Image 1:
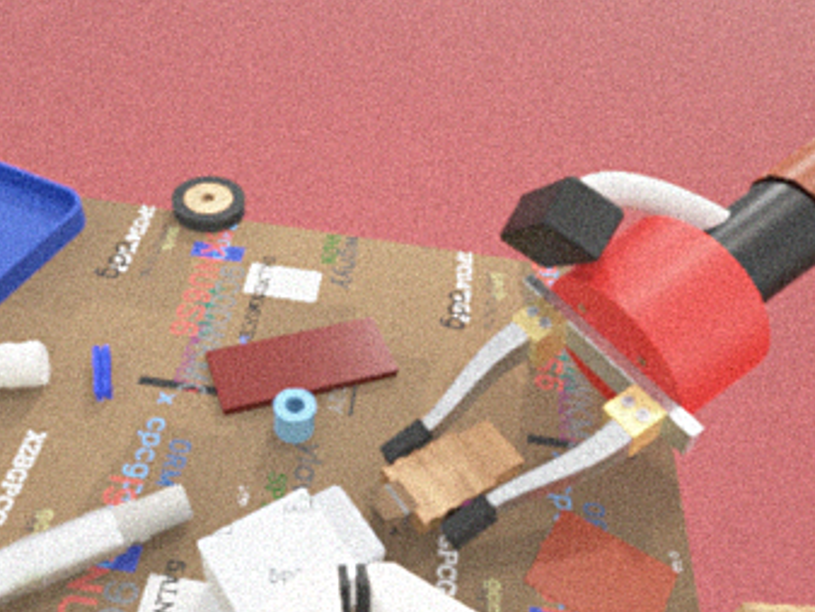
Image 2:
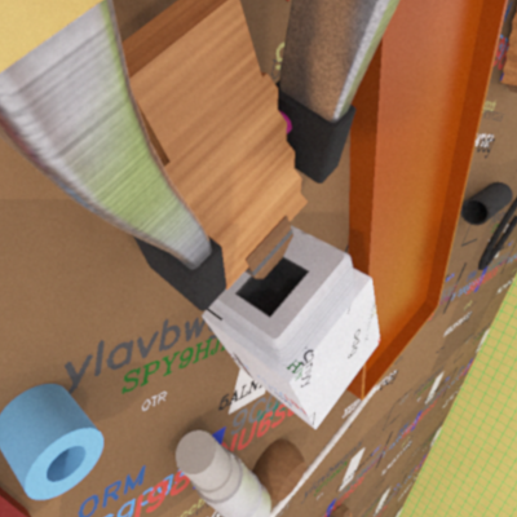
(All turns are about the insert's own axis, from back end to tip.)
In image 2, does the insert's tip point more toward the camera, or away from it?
away
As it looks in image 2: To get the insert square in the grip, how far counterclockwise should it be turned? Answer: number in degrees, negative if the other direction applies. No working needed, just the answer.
0
